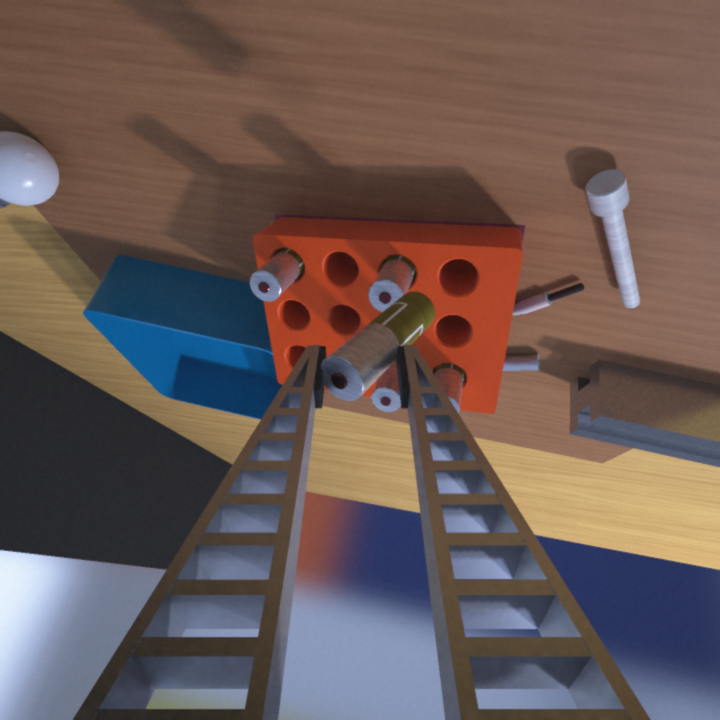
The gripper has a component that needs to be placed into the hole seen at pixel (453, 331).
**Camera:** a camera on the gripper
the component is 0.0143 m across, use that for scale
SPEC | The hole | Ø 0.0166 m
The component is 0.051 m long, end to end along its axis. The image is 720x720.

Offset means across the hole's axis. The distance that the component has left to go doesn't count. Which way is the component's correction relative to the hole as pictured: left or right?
Right
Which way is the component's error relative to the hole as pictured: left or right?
Left
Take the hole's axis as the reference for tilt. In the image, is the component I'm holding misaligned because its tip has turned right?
Yes
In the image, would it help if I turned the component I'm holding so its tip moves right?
No
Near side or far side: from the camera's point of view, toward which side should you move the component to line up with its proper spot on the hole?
Far side
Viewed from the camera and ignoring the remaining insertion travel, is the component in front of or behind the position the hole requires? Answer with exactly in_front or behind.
in_front
